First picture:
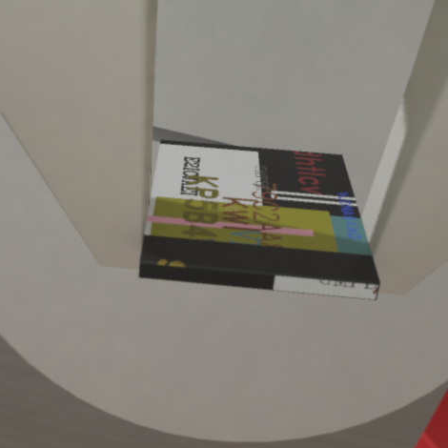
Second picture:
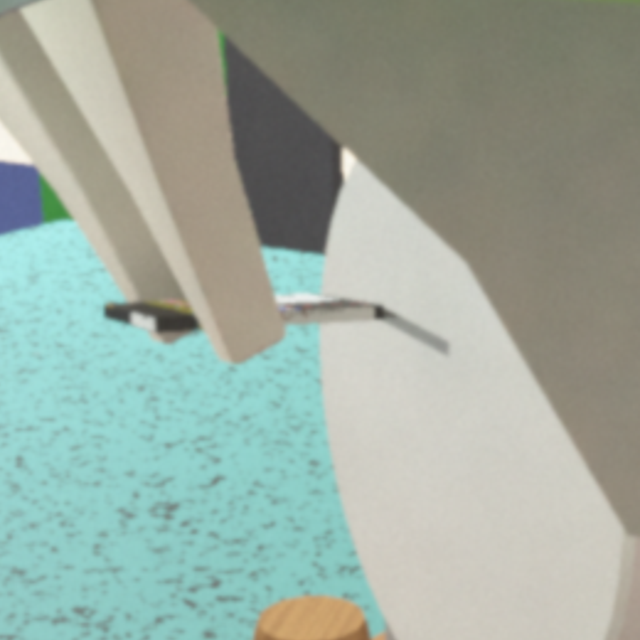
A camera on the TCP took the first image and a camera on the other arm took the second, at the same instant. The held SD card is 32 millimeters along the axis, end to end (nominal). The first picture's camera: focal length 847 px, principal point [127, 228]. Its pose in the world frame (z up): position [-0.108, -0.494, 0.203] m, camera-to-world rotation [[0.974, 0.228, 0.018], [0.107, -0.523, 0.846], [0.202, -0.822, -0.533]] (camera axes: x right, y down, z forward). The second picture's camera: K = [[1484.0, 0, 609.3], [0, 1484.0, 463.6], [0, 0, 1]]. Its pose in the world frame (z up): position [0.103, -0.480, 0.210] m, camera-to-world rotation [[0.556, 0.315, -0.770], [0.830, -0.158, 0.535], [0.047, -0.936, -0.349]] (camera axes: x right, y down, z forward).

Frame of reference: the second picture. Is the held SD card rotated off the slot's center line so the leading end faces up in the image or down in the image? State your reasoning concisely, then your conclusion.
Leading end at [348, 306]
30 mm back along its center line: [142, 316]
If it were straight, that would be at [143, 328]
The difference has a component of 11.6 px up in the image
At about 7.48 px/mm, that's 11.6 / 7.48 = 1.6 mm
Its back end leans asin(1.6 / 30) = 3° that way, so its leading end points down in the image
Answer: Down
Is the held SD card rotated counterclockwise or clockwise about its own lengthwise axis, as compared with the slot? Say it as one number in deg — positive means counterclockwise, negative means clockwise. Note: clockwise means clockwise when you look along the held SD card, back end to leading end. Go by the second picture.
9
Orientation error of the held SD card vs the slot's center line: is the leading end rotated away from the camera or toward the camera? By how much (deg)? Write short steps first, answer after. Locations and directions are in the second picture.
Leading end at [348, 306]
30 mm back along its center line: [142, 316]
If it were straight, that would be at [143, 328]
The difference has a component of 0.6 px toward the camera
At about 2.12 px/mm, that's 0.6 / 2.12 = 0.3 mm
Its back end leans asin(0.3 / 30) = 1° that way, so its leading end points away from the camera
Answer: Away, 1 degree
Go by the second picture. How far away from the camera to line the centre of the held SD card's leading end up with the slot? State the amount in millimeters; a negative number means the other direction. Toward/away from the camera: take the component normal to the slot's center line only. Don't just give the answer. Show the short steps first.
The second picture: leading end at [348, 306], slot at [412, 330]
The first picture: leading end at [249, 153], slot at [185, 141]
Let g be the gap along the axis, d the offset away from the second picture's camera, and s the offset downward in the second picture
s ≈ -4.7 mm
In the second picture it looks 8.7 mm out along the axis: 0.9 g + 0.43 d = 8.7
In the first picture it looks 8.7 mm across the axis (right is positive): -0.99 d + 0.15 s = 8.7
Solving: g = 14.2 mm, d = -9.5 mm
Answer: 9.5
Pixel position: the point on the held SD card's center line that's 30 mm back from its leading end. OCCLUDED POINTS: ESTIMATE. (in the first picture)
[257, 270]
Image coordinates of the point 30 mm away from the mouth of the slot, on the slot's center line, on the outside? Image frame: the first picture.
[173, 248]
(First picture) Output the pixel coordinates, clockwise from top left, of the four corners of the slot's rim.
[109, 115], [265, 152], [260, 166], [105, 129]
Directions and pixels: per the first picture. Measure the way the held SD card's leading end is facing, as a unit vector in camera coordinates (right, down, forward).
[0.10, -0.48, 0.87]
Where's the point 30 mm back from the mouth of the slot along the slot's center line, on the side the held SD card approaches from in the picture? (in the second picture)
[227, 352]
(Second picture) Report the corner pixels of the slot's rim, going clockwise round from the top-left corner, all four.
[378, 304], [449, 342], [449, 357], [378, 319]
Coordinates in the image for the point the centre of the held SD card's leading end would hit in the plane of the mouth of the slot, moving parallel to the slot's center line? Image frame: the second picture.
[435, 296]
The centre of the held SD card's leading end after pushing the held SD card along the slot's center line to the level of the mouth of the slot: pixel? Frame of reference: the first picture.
[248, 110]
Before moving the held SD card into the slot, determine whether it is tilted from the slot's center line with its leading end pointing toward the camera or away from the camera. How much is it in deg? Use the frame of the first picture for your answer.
Away, 3 degrees
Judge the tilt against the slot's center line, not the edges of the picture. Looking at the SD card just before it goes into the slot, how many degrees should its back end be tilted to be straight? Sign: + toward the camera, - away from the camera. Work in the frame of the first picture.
-3°
